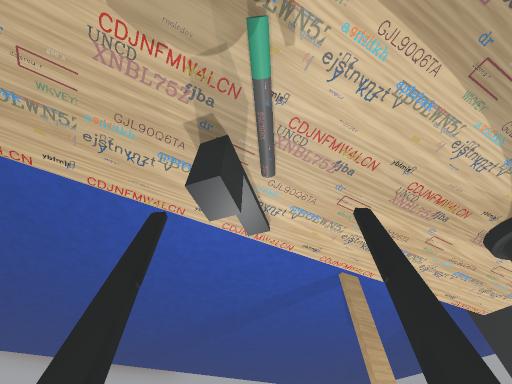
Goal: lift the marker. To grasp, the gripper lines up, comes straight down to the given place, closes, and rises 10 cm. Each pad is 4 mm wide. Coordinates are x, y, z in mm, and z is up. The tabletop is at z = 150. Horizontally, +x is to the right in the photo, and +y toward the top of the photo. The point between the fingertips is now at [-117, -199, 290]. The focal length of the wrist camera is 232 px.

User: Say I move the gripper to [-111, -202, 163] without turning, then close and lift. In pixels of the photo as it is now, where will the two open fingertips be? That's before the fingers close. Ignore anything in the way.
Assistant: [214, 116] and [313, 113]

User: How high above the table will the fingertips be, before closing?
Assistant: 13 mm

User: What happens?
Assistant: It slips out of the fingers as they lift.

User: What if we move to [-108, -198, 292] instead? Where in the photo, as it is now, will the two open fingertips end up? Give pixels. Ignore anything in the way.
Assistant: [184, 215] and [373, 211]

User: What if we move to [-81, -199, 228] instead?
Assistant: [246, 148] and [377, 145]

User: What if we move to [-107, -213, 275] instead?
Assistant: [198, 212] and [355, 209]

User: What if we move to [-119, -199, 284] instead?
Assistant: [165, 205] and [344, 201]
